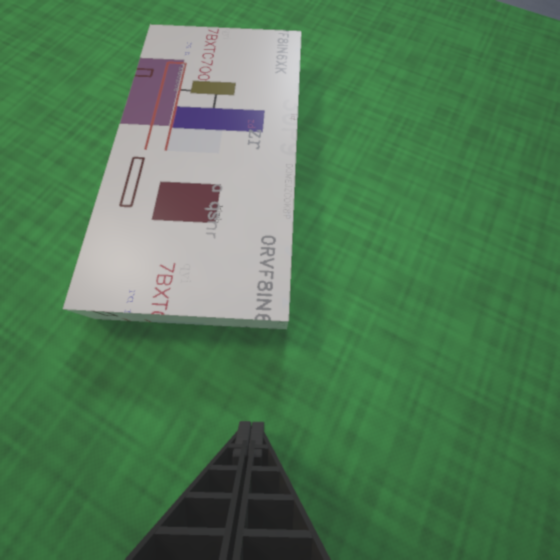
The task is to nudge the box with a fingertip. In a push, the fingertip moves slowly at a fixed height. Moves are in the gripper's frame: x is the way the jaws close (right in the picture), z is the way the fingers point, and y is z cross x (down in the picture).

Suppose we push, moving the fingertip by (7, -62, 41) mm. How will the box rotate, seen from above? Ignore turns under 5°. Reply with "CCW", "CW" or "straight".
CCW

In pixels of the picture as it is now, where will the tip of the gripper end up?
(274, 263)
